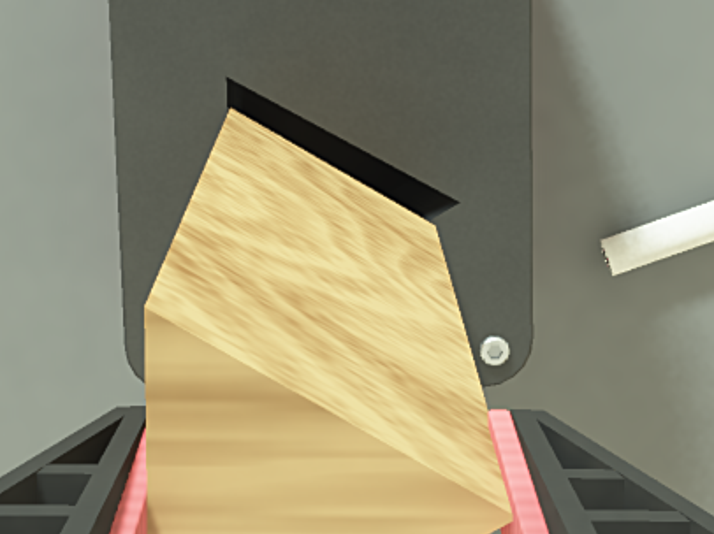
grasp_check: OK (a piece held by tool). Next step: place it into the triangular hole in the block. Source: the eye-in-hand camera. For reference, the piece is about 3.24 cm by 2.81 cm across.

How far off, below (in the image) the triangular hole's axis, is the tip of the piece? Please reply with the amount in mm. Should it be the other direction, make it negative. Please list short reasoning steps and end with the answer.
Tip at [298, 225], triangular hole at [307, 206]
Gap along the axis ≈ 0.1 mm
Pushed straight in, it lands at [298, 224]
Its miss has a component of 18.7 px toward the bottom of the picture
Scale that way ≈ 7.12 px/mm
Offset = 18.7 / 7.12 = 2.6 mm
Answer: 2.6
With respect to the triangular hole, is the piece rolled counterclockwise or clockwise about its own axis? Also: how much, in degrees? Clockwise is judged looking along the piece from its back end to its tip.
Clockwise, 2°
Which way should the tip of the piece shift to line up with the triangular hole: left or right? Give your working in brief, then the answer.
Tip at [298, 225], triangular hole at [307, 206]
Gap along the axis ≈ 0.1 mm
Pushed straight in, it lands at [298, 224]
Its miss has a component of 8.3 px left
Scale that way ≈ 7.28 px/mm
Offset = 8.3 / 7.28 = 1.1 mm
Answer: Right
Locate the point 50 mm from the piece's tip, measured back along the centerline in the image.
[289, 323]
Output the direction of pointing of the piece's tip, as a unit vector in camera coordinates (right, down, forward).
[0.01, -0.16, 0.99]
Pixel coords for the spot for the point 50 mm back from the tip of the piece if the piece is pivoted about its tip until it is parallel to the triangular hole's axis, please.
[289, 323]
